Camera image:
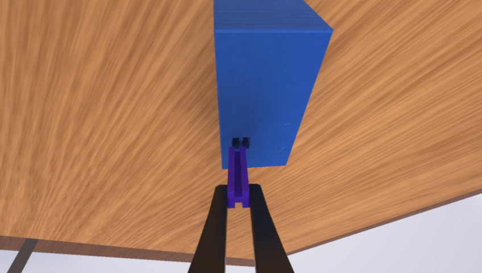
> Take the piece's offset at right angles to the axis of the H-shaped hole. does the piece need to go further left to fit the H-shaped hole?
no

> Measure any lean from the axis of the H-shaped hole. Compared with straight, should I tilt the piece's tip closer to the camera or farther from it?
Closer to the camera.

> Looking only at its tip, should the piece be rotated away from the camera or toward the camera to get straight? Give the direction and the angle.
Toward the camera, 21.0°

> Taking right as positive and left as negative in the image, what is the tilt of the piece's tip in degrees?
2.0°
